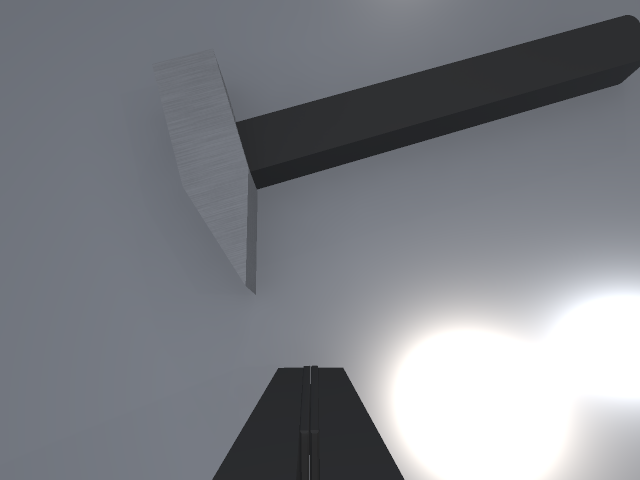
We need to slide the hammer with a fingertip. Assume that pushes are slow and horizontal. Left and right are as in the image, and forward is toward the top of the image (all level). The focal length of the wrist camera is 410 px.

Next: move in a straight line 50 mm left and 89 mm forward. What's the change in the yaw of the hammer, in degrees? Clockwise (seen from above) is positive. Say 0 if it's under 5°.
40
